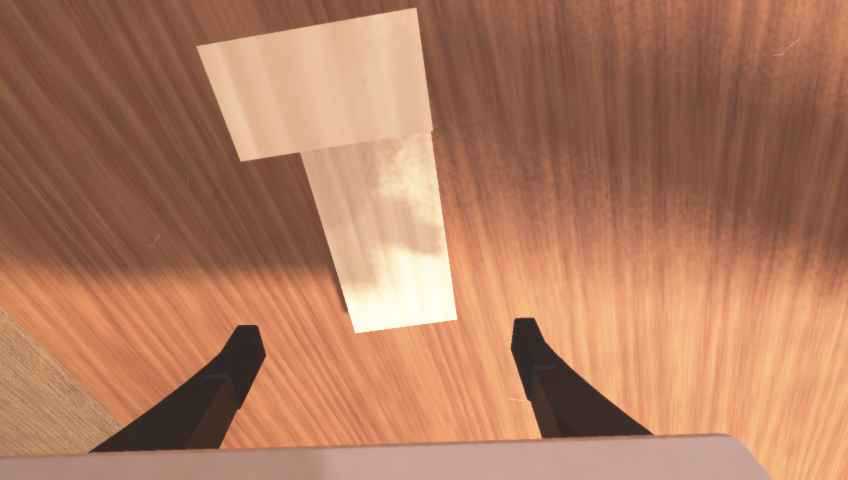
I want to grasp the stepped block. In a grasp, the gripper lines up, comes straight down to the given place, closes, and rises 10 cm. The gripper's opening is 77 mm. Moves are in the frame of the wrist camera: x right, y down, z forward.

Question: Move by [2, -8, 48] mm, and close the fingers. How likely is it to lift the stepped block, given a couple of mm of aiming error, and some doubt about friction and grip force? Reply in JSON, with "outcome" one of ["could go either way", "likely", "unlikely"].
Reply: {"outcome": "could go either way"}

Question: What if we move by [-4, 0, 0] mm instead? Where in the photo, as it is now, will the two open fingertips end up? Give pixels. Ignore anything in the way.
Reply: [250, 340] and [500, 333]

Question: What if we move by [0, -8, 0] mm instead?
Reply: [262, 314] and [511, 308]
